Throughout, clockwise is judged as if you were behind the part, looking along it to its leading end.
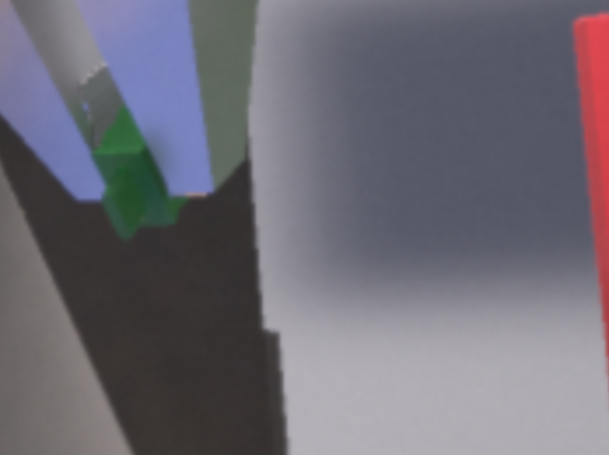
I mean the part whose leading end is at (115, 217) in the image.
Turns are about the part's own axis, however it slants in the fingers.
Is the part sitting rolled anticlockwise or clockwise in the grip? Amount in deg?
anticlockwise, 3°
